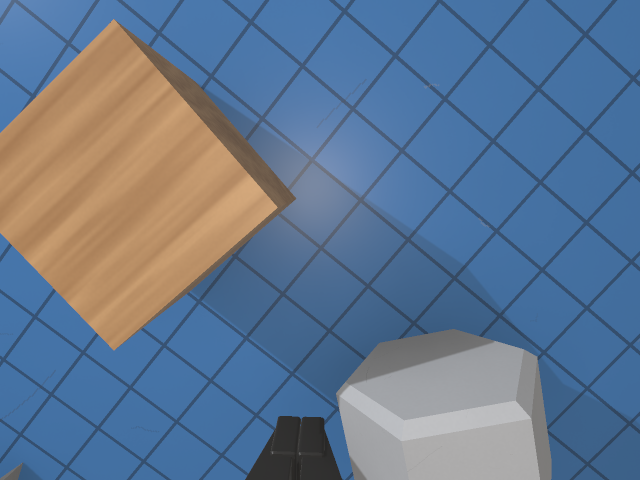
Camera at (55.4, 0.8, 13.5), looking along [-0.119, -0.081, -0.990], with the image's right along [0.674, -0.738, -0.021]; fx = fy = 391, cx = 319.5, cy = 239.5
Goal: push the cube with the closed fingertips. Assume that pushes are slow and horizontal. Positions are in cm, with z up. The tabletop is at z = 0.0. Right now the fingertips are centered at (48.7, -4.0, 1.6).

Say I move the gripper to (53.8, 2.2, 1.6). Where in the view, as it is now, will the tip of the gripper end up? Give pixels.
(260, 192)

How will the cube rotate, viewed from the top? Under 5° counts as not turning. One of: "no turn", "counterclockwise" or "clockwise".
counterclockwise

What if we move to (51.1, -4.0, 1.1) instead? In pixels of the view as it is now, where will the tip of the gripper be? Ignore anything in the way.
(349, 377)
